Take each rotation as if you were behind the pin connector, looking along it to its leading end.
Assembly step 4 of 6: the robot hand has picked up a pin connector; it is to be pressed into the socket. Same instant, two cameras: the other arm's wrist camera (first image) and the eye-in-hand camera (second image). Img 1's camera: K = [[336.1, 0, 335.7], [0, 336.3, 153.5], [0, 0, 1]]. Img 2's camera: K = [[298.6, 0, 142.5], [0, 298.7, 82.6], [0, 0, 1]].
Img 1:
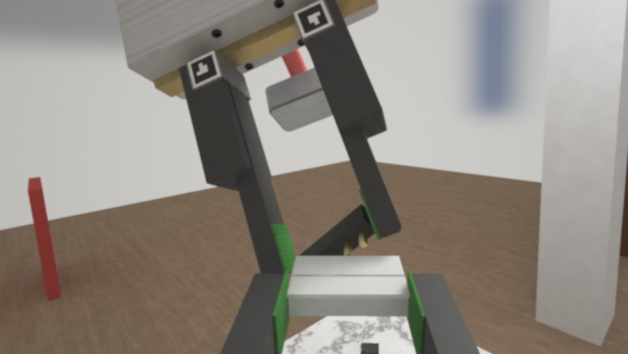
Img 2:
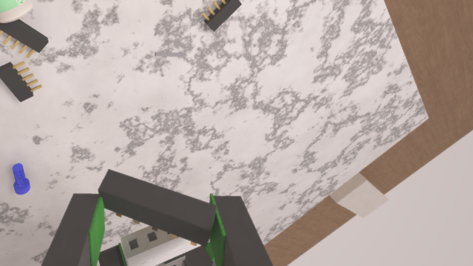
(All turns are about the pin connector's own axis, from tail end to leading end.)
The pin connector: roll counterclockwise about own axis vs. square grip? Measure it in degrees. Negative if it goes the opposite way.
-19
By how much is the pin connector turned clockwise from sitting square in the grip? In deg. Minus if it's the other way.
19
